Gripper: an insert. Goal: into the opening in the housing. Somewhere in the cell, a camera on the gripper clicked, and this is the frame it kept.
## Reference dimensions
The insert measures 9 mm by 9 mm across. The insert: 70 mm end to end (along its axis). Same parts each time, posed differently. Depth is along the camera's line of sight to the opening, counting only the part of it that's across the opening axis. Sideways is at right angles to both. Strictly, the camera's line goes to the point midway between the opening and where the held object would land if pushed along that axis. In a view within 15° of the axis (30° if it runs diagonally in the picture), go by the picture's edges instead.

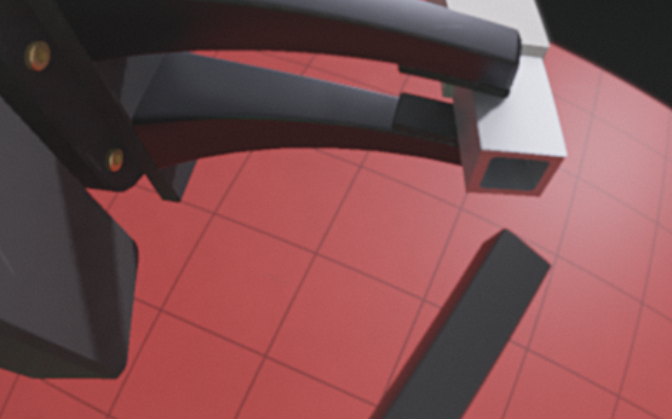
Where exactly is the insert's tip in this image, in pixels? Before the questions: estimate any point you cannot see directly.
(516, 254)

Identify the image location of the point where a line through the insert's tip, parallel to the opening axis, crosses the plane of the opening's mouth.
(504, 175)

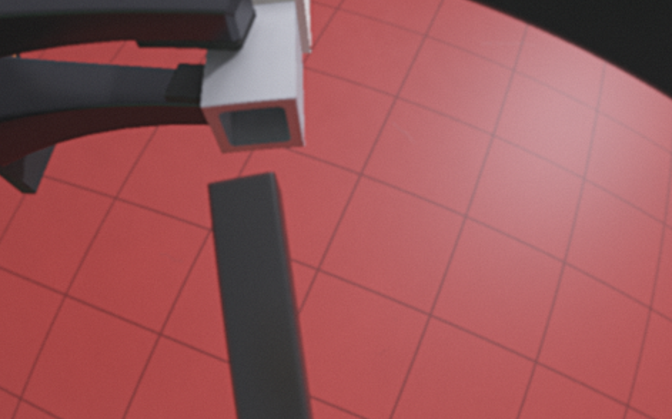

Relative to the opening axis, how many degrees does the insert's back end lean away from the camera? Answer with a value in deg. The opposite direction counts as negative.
+7

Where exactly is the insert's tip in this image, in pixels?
(245, 188)

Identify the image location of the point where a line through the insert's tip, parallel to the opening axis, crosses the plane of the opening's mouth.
(247, 119)

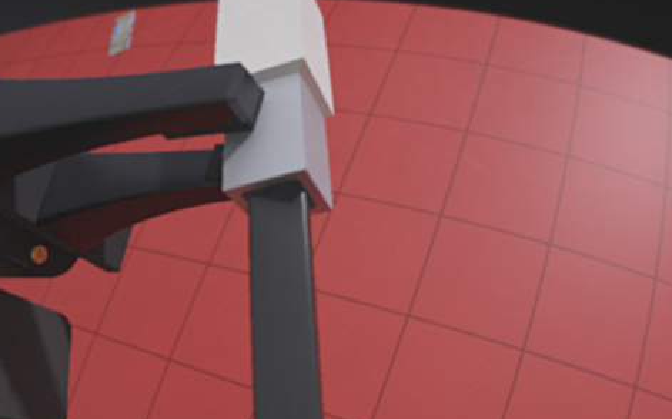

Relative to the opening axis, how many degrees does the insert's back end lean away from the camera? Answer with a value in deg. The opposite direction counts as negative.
0

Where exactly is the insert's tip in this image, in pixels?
(280, 210)

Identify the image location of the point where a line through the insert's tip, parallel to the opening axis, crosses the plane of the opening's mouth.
(280, 200)

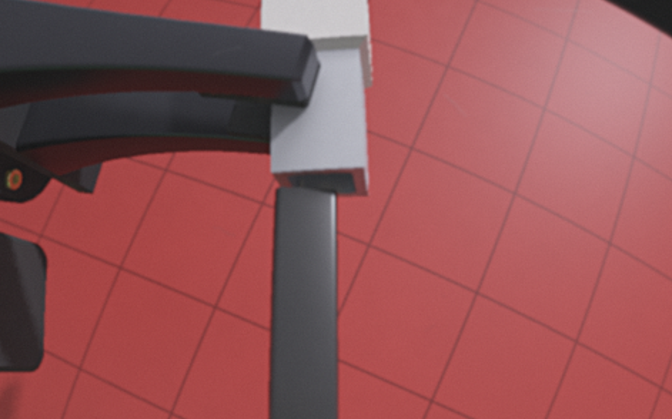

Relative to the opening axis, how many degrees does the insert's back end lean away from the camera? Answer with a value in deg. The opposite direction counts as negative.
-11

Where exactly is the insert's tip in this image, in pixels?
(304, 202)

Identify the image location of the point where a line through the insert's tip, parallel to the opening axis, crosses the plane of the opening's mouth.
(303, 184)

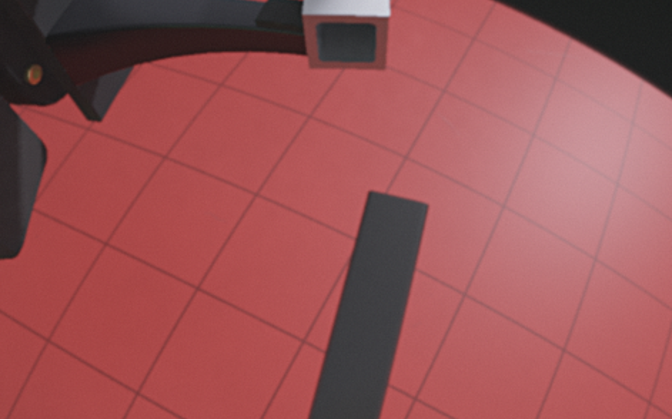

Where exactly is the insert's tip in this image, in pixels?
(396, 210)

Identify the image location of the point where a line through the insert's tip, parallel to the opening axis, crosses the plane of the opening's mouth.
(395, 71)

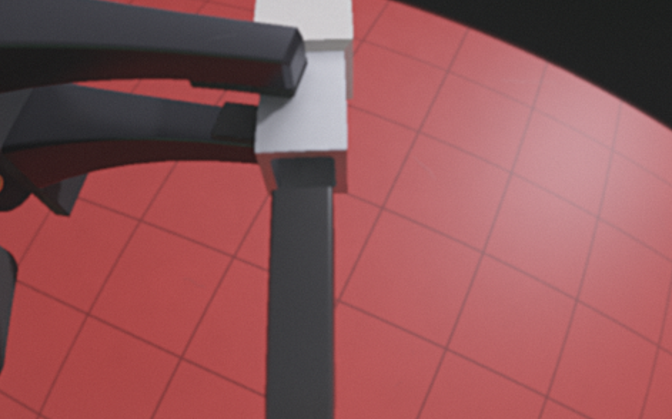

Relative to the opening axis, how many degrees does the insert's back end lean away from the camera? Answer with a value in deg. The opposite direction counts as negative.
0

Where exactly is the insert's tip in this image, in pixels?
(304, 202)

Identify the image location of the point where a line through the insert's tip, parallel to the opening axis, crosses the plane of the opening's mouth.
(304, 173)

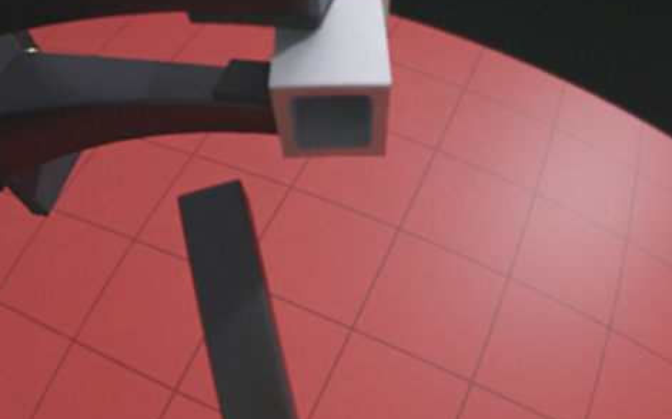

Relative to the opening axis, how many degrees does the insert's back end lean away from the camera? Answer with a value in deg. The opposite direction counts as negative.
+11

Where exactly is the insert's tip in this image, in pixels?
(214, 198)

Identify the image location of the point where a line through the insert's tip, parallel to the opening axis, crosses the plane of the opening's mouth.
(215, 186)

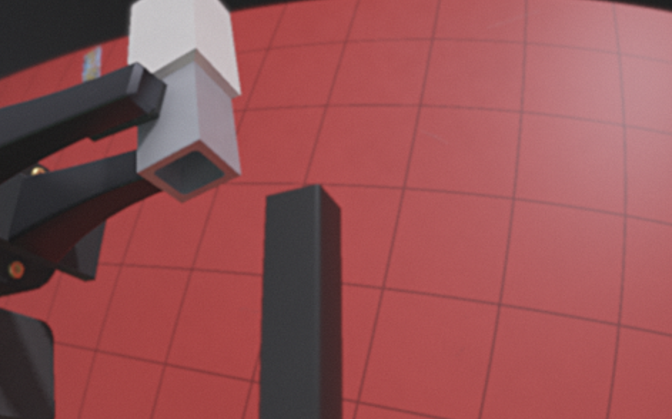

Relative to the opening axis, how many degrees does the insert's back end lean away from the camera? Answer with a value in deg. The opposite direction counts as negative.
+5

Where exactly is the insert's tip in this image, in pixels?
(304, 202)

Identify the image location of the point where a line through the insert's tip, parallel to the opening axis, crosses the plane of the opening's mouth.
(289, 130)
